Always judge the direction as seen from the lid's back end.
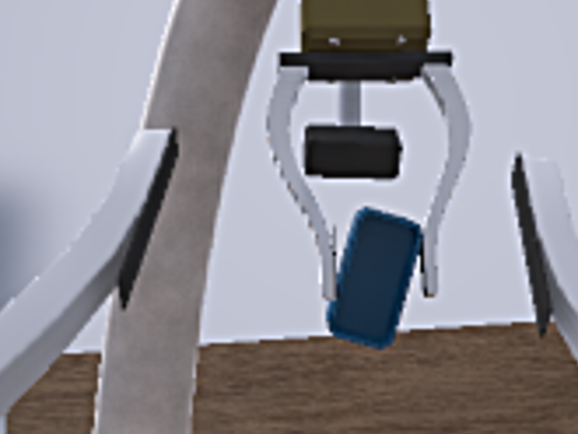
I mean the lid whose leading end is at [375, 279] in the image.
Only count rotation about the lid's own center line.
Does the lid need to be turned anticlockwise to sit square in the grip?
no
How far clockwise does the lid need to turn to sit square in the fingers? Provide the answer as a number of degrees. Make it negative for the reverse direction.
17.3
